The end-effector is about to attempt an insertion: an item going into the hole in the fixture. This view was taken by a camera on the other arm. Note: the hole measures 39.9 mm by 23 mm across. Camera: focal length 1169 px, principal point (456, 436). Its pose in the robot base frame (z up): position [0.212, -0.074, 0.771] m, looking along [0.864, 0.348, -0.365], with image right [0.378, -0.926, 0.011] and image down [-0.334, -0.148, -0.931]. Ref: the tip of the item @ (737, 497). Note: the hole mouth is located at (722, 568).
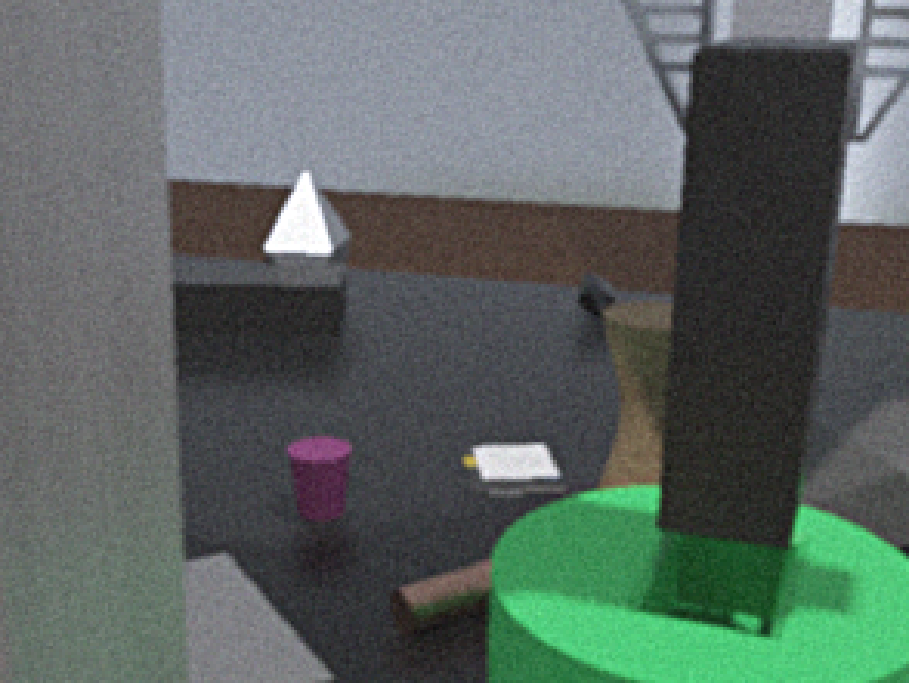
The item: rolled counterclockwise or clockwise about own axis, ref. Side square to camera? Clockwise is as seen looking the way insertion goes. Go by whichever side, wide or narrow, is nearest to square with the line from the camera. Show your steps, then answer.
Across its bottom, its midline runs from (680, 489) to (794, 506)
Square to the camera, that would run from (680, 491) to (795, 504)
So it's rolled about 5° clockwise
So: clockwise
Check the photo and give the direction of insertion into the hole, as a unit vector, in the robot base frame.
[0.00, 0.00, -1.00]
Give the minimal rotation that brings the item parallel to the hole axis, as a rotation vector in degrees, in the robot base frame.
[0, 0, 0]
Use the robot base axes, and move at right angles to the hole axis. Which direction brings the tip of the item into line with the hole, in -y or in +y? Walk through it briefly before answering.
Move right ≈ -1.2 mm, along [0.13, -0.99, 0.00]
Move away from the camera ≈ 0.1 mm, along [0.99, 0.13, 0.00]
y: -1.2 × -0.99 + 0.1 × 0.13 = 1.2 mm
So: +y
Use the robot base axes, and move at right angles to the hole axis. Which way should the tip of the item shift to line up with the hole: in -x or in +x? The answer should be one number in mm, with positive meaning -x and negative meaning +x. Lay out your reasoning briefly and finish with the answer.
Move right ≈ -1.2 mm, along [0.13, -0.99, 0.00]
Move away from the camera ≈ 0.1 mm, along [0.99, 0.13, 0.00]
x: -1.2 × 0.13 + 0.1 × 0.99 = -0.1 mm
So: 0.1
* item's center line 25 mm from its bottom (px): (750, 365)
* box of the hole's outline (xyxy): [635, 515, 799, 632]
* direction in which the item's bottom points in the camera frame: [-0.01, 0.93, 0.36]
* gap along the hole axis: 14.5 mm
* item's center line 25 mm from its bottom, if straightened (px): (751, 365)
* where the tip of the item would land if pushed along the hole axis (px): (729, 569)
